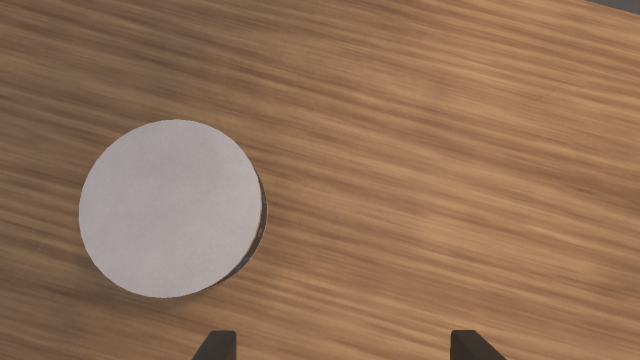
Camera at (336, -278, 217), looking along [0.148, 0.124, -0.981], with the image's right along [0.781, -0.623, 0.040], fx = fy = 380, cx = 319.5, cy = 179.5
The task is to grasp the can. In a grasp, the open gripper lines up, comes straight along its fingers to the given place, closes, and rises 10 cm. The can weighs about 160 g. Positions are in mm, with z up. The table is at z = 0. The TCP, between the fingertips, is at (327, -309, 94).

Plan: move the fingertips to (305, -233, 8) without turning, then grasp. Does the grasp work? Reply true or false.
false

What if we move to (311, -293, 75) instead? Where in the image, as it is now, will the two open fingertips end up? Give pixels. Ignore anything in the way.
(182, 332) and (367, 331)
